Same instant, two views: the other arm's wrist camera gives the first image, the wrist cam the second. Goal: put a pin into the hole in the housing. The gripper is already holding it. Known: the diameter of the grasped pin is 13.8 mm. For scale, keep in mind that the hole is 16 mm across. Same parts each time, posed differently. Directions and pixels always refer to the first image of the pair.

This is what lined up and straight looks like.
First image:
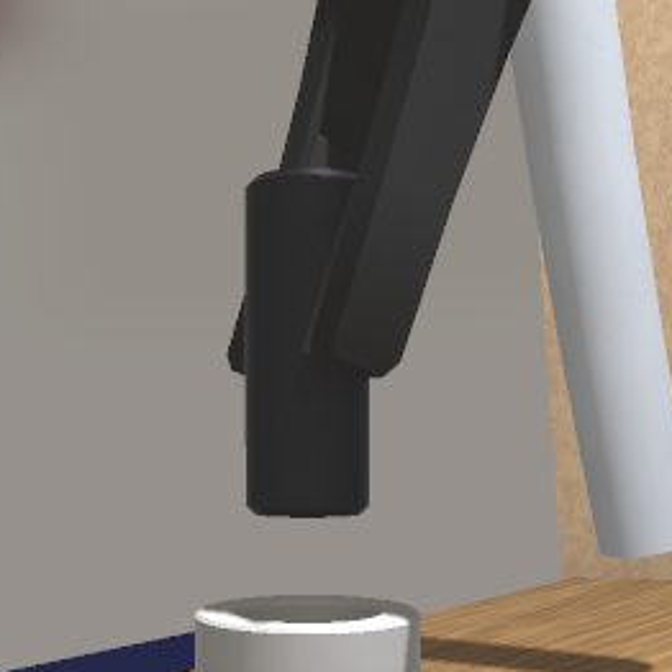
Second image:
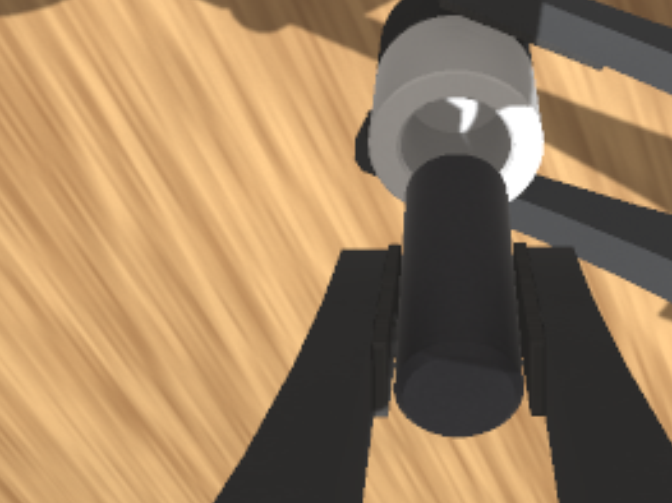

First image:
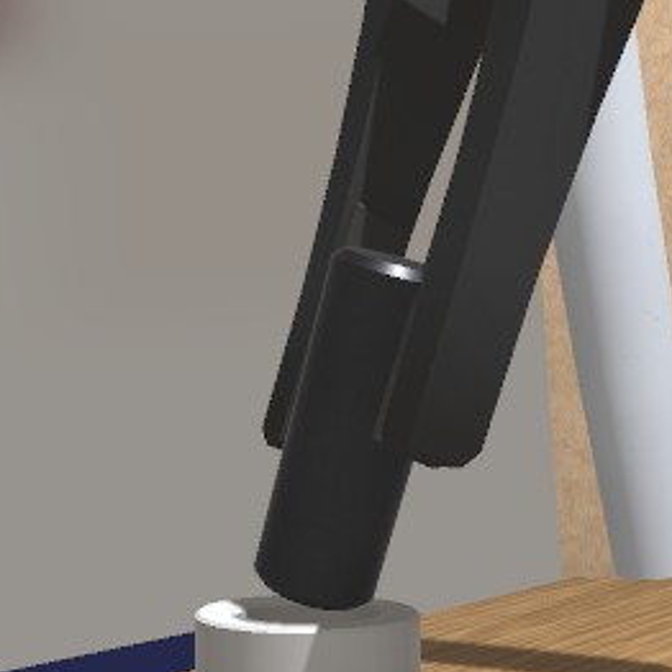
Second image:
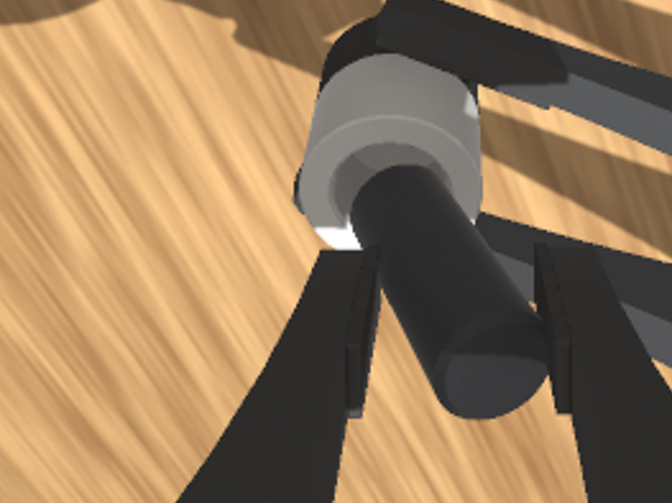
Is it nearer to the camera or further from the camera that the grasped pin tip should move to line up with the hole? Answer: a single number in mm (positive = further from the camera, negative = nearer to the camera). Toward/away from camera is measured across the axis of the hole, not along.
1.0
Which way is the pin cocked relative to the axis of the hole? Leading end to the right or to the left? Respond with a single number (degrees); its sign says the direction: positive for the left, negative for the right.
14
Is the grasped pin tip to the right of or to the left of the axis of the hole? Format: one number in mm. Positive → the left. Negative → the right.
-0.5
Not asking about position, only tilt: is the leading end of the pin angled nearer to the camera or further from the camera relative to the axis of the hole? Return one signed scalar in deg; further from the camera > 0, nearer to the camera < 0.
15

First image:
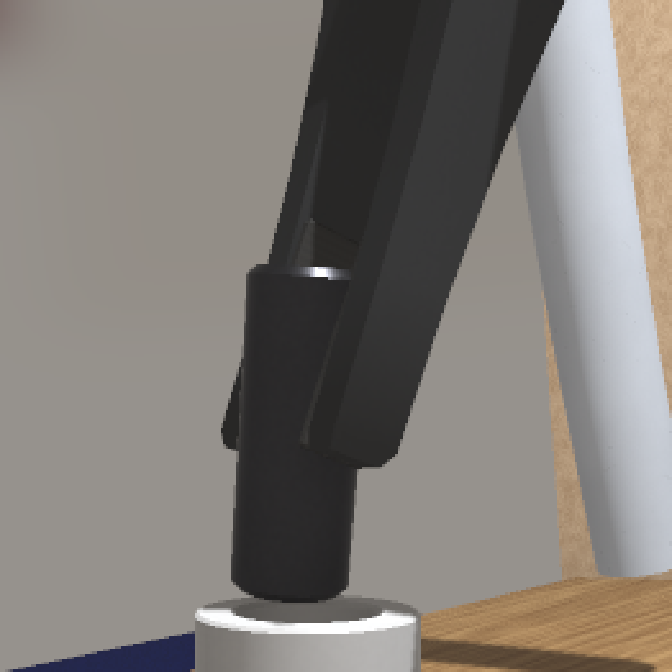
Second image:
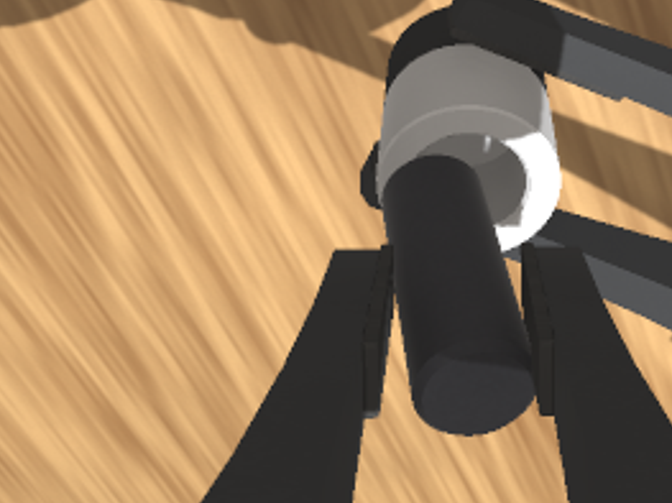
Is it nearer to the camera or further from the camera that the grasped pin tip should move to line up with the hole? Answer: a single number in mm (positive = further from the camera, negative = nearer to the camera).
-4.6
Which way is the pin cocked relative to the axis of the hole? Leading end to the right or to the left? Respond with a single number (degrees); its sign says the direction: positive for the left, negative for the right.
4
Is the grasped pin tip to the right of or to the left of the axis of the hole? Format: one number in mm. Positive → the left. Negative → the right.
2.1
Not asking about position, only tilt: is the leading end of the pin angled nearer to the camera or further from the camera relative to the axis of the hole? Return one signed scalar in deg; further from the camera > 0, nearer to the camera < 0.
8

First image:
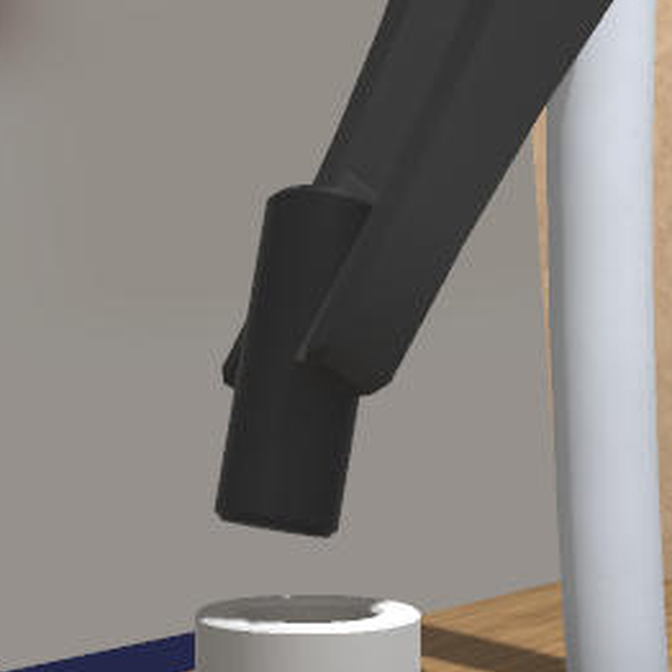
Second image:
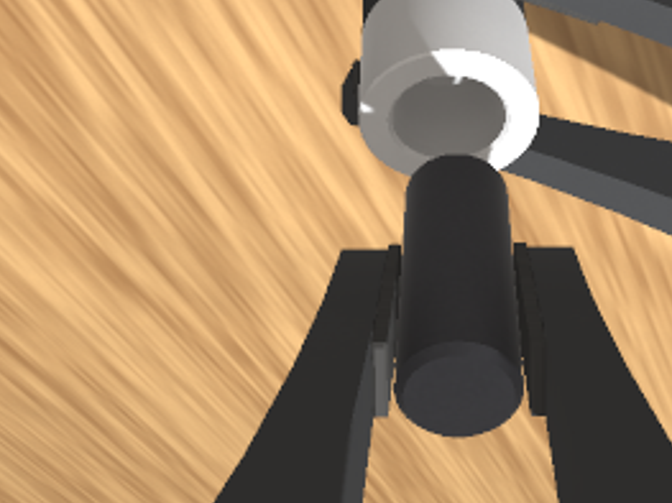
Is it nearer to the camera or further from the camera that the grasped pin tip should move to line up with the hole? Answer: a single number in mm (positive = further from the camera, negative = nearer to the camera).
2.4
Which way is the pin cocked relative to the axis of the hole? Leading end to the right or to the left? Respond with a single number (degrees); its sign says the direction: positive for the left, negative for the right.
9
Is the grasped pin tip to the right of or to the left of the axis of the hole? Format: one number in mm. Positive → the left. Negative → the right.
3.7
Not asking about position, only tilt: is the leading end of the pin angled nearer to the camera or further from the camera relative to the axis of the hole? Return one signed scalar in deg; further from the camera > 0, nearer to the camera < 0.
-7

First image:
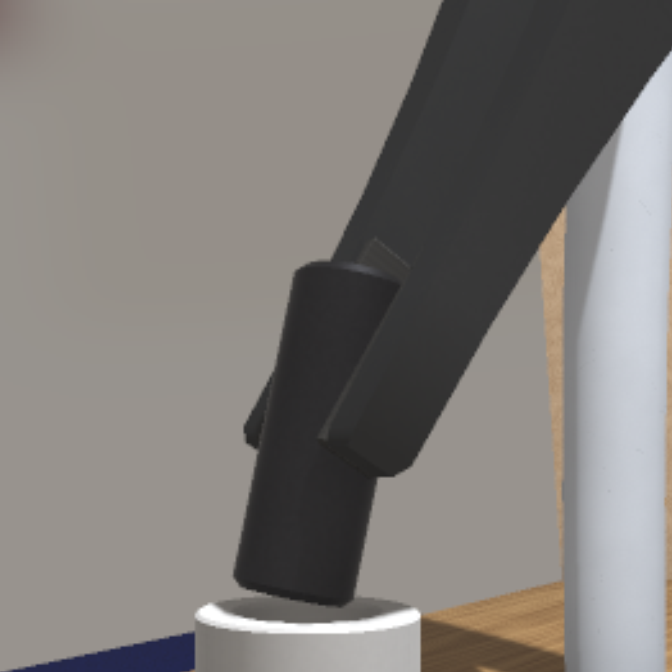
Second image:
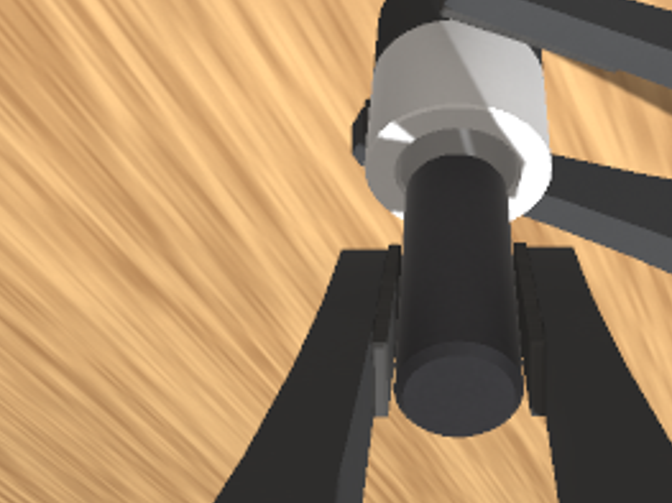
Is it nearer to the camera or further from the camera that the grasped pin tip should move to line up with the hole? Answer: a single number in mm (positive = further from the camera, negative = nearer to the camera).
0.7
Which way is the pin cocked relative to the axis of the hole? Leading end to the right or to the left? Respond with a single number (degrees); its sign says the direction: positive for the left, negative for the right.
11
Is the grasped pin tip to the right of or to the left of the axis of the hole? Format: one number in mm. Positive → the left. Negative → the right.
1.8
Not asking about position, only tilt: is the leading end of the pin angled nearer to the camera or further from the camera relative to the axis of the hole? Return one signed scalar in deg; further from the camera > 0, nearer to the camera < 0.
-5

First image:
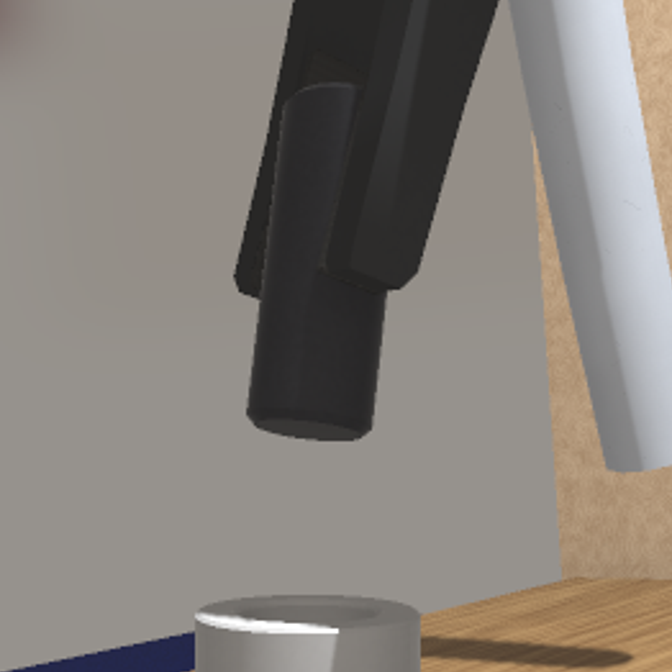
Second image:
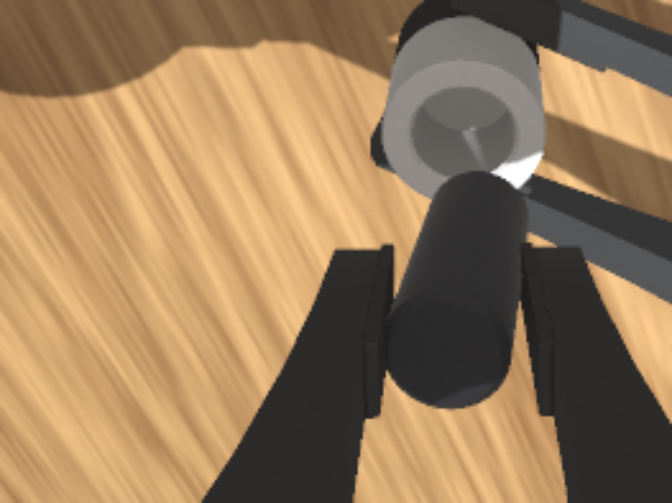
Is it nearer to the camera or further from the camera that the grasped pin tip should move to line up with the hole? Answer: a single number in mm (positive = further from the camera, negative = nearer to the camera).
2.9
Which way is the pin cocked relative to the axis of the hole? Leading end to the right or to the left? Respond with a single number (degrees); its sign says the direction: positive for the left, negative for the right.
6
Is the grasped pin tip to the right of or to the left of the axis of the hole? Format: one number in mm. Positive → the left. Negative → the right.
-0.1
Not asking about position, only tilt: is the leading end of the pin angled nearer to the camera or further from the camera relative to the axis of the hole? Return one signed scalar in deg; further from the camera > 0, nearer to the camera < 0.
-9
